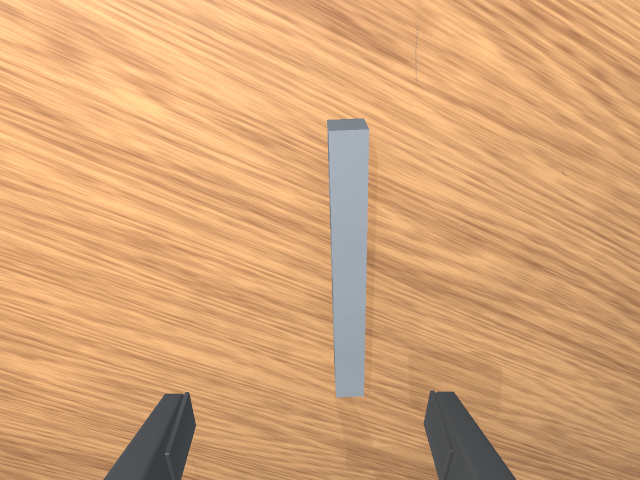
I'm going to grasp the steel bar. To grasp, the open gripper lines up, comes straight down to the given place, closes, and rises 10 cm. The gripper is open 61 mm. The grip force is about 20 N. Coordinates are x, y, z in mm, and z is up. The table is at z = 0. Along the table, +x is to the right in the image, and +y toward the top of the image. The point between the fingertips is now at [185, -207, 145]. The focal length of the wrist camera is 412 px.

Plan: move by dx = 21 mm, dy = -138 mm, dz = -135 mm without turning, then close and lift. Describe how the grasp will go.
It swings in the fingers, since they grip too far from its center of mass.

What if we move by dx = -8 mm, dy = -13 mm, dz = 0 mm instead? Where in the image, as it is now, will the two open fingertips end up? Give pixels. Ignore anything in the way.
[172, 440] and [393, 438]

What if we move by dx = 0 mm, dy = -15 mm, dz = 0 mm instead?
[201, 445] and [419, 442]
